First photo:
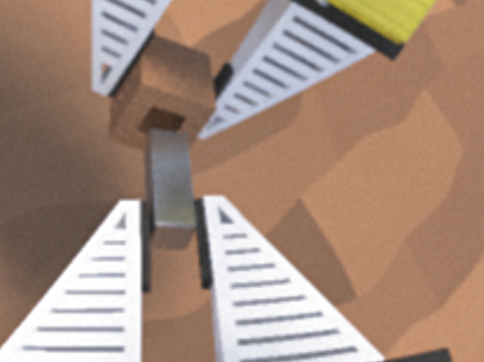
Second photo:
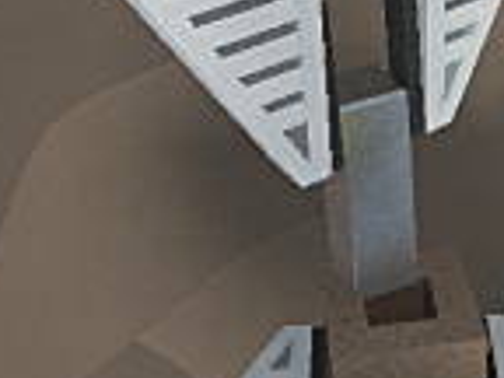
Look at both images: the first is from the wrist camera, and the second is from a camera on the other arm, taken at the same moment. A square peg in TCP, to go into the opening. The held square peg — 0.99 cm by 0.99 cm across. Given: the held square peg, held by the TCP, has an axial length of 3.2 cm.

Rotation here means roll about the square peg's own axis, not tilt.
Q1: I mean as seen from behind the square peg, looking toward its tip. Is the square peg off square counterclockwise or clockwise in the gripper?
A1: Clockwise
